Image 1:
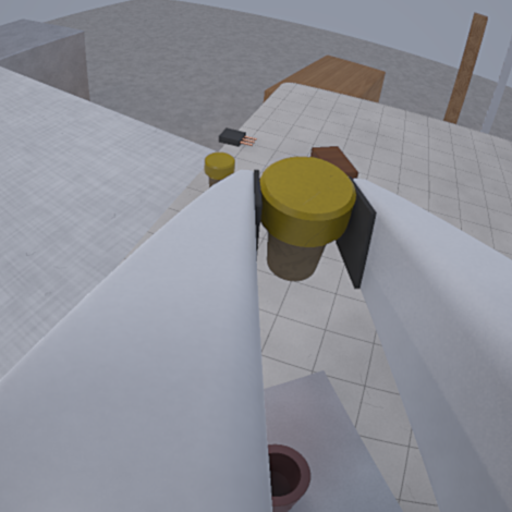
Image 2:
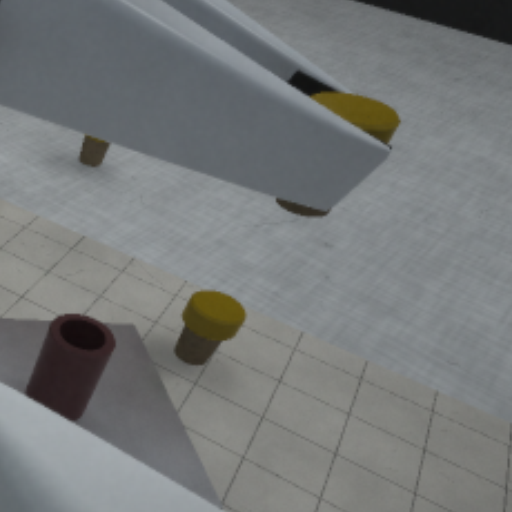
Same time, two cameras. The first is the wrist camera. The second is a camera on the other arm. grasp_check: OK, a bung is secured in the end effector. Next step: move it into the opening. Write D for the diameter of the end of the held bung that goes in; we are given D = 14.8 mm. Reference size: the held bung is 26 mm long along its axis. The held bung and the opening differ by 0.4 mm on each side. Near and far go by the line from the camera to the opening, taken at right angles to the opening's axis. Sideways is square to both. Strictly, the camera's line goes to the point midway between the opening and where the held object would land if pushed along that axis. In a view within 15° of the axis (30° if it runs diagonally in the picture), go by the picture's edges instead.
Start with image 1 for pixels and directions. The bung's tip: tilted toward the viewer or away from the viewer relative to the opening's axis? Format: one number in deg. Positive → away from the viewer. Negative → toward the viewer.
+4

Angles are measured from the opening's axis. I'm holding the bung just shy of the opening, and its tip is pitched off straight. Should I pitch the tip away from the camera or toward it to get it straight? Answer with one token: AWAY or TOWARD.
TOWARD

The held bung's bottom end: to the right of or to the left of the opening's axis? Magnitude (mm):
11.6 mm left

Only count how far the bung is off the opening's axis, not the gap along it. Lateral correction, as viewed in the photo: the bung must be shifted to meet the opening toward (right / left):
Right

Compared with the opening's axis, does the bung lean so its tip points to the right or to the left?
left

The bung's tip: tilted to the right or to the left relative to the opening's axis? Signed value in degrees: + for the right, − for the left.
-2

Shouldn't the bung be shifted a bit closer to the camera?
Yes

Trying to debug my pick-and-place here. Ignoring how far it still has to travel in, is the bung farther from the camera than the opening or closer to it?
Farther
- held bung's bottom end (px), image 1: (291, 261)
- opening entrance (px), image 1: (276, 474)
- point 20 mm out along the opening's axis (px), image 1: (284, 458)
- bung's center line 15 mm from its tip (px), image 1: (301, 219)
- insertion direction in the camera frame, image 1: [-0.11, 0.82, 0.56]
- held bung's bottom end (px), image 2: (302, 204)
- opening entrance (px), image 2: (82, 334)
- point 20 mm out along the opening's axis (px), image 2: (102, 287)
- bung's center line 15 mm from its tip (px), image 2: (329, 151)
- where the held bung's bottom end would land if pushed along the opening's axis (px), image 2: (203, 364)
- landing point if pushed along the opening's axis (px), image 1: (269, 372)
